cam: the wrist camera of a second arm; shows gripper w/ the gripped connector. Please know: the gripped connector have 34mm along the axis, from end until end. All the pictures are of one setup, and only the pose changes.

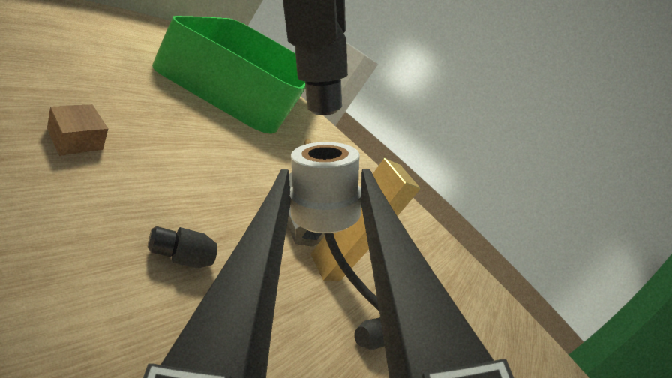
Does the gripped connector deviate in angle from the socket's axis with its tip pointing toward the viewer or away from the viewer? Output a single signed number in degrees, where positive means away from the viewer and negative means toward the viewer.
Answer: 6
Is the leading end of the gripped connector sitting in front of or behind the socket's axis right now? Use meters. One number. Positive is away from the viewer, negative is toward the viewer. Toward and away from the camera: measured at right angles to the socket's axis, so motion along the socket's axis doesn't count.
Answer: 0.0000
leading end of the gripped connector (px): (325, 111)
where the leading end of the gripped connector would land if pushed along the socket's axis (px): (325, 153)

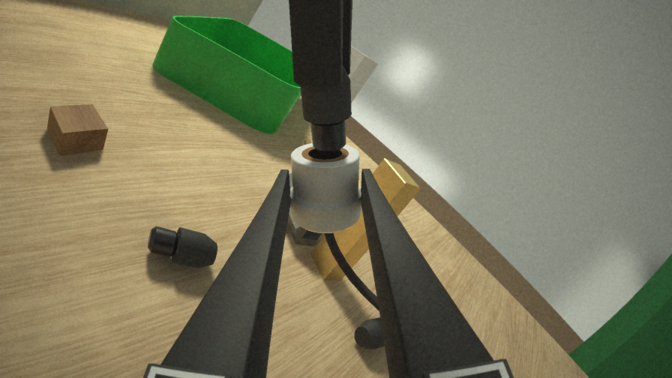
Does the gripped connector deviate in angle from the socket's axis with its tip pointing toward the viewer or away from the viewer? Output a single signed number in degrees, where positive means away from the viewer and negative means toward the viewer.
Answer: 7
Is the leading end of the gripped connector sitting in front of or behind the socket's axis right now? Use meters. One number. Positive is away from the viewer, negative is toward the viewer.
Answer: 0.0004
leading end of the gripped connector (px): (329, 147)
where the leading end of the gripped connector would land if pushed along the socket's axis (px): (329, 152)

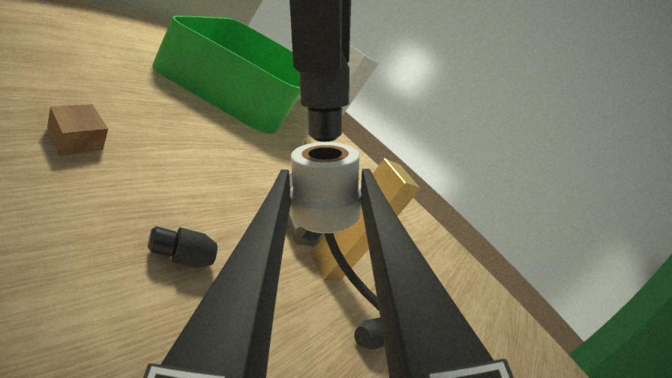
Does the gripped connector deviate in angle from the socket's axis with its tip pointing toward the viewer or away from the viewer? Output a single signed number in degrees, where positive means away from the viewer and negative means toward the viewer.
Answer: 0
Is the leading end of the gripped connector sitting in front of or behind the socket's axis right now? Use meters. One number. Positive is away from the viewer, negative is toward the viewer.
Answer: 0.0000
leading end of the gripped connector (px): (325, 138)
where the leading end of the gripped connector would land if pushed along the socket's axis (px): (325, 153)

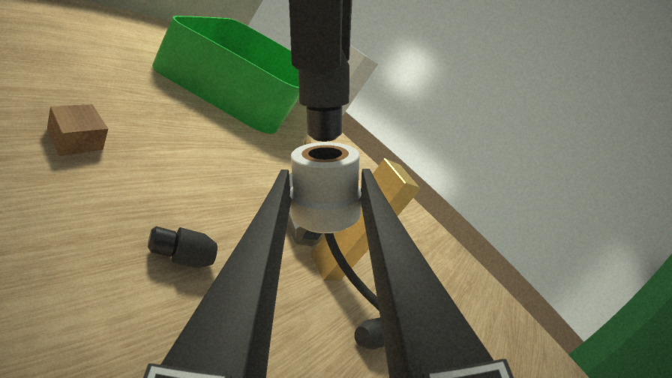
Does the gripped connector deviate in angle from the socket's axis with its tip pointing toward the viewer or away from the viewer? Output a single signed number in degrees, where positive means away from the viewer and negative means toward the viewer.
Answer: 1
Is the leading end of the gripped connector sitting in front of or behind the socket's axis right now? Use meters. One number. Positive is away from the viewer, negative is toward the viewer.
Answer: -0.0029
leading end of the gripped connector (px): (324, 137)
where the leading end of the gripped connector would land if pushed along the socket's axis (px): (324, 155)

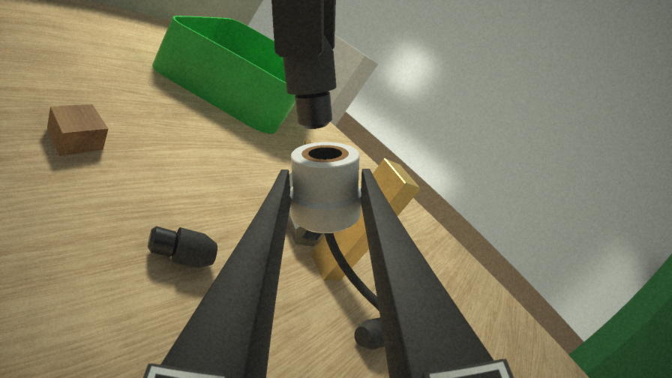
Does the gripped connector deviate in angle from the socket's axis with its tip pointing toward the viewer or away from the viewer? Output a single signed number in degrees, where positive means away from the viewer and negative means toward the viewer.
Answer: 0
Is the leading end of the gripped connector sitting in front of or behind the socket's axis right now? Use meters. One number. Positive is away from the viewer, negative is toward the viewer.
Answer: -0.0012
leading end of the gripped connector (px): (315, 125)
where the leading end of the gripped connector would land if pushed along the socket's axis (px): (316, 154)

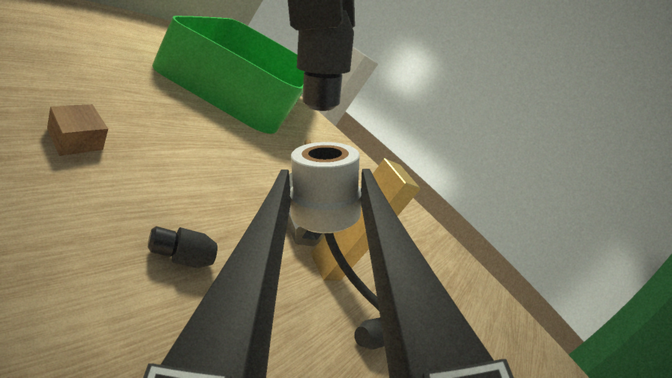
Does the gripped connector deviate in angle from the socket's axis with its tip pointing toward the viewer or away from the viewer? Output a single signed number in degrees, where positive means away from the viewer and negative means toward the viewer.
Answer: 5
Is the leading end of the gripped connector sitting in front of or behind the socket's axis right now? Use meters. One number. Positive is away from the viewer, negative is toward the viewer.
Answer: -0.0074
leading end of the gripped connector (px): (320, 106)
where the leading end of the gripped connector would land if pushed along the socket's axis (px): (321, 160)

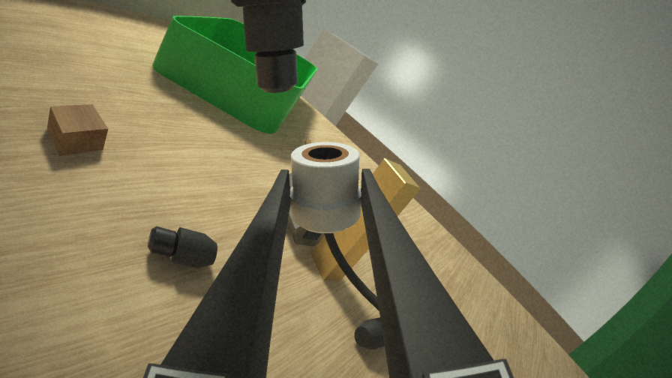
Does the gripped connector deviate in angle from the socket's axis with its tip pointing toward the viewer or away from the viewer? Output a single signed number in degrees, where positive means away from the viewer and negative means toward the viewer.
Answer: 5
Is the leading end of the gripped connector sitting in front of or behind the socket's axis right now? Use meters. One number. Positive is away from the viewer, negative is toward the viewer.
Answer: -0.0138
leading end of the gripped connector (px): (277, 88)
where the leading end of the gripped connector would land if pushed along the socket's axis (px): (282, 169)

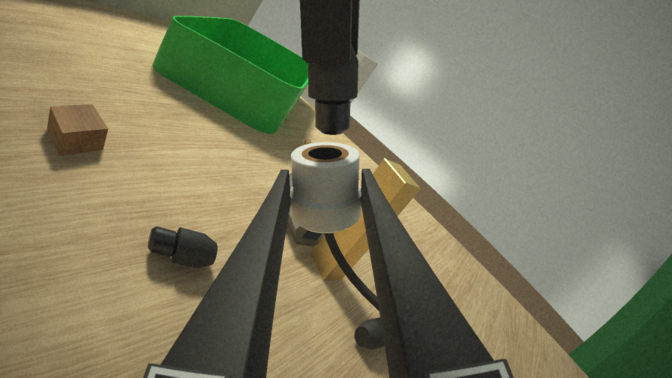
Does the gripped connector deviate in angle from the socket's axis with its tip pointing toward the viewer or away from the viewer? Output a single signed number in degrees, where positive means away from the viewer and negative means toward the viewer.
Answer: 1
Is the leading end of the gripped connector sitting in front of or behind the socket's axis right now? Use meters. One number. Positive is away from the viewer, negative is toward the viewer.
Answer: -0.0007
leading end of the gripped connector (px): (332, 131)
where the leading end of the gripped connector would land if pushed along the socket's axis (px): (332, 153)
